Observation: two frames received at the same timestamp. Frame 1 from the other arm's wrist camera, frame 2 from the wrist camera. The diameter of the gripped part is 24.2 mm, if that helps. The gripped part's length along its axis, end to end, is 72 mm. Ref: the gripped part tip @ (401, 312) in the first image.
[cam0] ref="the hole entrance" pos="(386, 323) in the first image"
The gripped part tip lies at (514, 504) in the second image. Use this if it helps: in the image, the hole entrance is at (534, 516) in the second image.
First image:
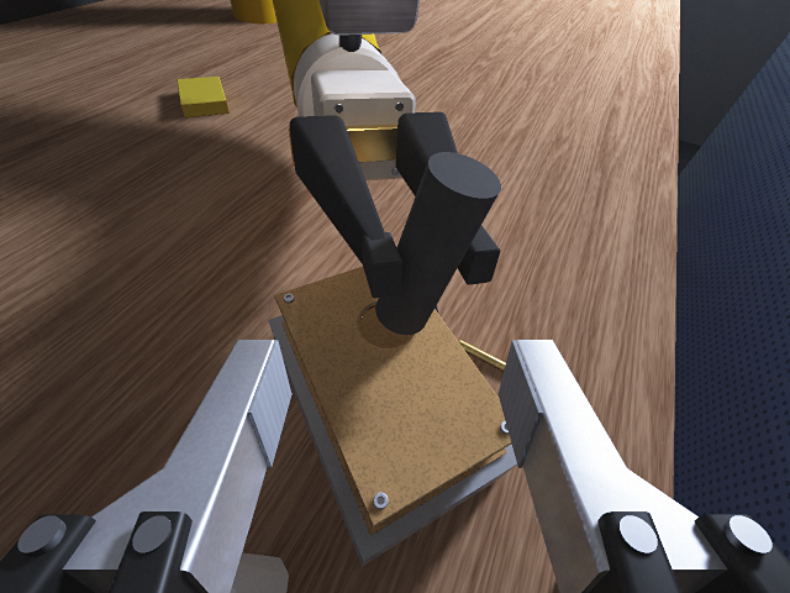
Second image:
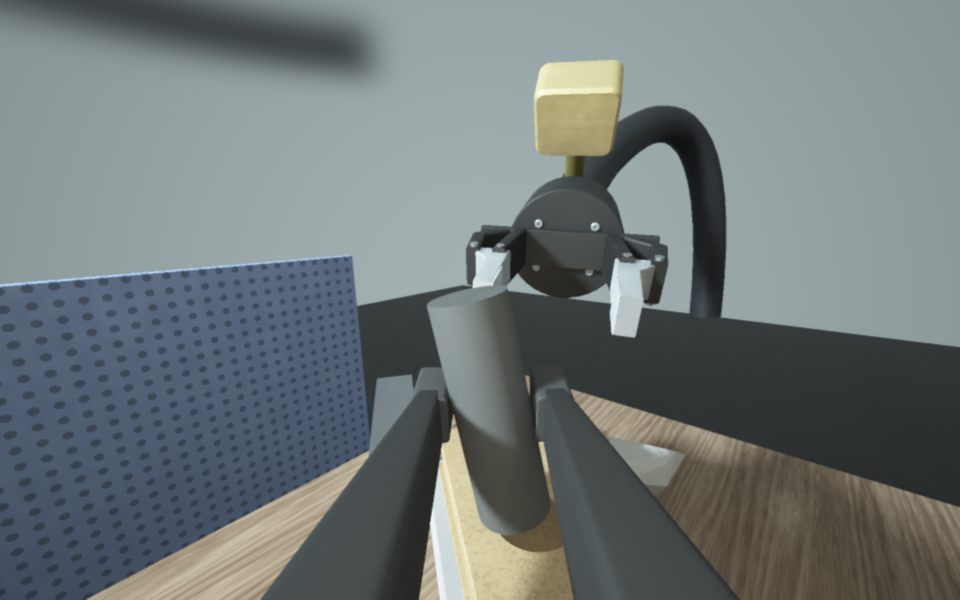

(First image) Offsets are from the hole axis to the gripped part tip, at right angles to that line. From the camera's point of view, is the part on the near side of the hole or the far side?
The far side.
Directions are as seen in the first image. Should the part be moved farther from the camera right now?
No
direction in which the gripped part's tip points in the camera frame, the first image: [-0.26, 0.63, 0.73]
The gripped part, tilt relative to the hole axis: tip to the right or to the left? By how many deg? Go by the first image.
left, 10.1°
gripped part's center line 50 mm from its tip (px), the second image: (482, 364)
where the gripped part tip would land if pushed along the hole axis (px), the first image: (400, 319)
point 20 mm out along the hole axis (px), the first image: (389, 296)
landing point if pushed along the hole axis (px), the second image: (514, 519)
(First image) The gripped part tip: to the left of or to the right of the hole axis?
right
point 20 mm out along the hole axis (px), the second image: (534, 464)
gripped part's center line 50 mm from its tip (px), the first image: (440, 228)
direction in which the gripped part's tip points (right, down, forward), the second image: [0.21, 0.96, 0.19]
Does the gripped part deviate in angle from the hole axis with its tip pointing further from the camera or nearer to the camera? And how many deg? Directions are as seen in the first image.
nearer, 3.4°
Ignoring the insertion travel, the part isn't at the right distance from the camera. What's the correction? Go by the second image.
Move it farther from the camera.
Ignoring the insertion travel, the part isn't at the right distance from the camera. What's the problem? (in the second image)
It's too close to the camera.
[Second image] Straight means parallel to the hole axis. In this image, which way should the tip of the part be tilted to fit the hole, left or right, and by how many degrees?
Left, 10.6 degrees
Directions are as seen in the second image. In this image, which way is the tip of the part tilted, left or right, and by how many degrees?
Right, 10.6 degrees
